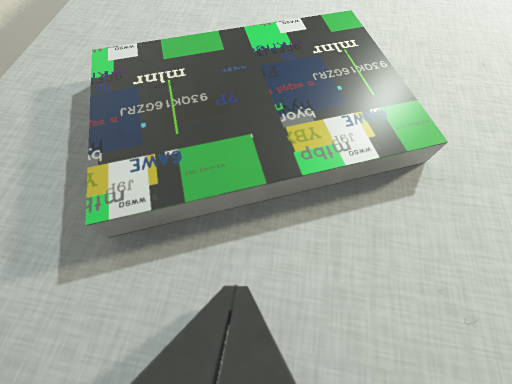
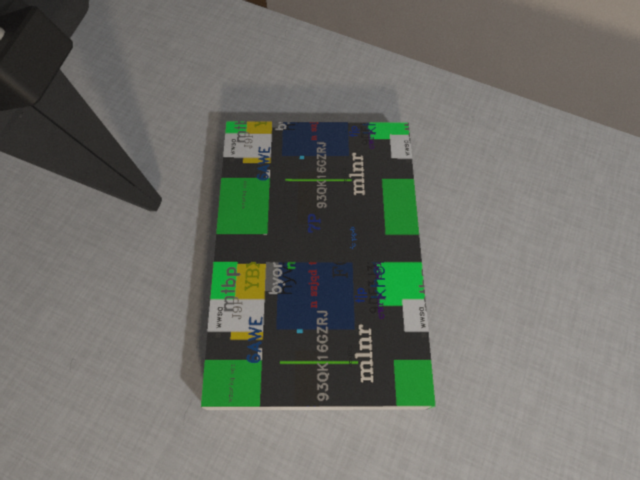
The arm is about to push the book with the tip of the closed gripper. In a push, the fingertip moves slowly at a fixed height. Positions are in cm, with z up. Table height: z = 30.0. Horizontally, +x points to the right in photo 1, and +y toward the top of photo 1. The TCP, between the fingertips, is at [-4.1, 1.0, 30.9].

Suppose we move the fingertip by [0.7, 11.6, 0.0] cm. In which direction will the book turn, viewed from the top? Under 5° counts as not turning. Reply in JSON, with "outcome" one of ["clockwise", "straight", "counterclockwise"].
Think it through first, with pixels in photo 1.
The push goes from [236, 290] to [251, 120].
In photo 1, it goes mostly up.
The center of mass is at [251, 103].
The push's line passes through the center of mass.
Pushing up, through the center of mass, slides it with almost no turn.
Answer: {"outcome": "straight"}
